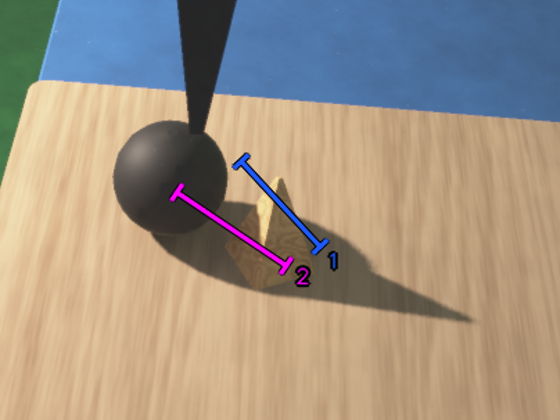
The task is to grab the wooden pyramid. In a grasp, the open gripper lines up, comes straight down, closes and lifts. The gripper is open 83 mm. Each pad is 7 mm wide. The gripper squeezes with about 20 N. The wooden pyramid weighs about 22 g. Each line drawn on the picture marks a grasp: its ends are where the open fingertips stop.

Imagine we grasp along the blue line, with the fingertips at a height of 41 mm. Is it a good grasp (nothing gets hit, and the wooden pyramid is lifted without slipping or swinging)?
Yes.
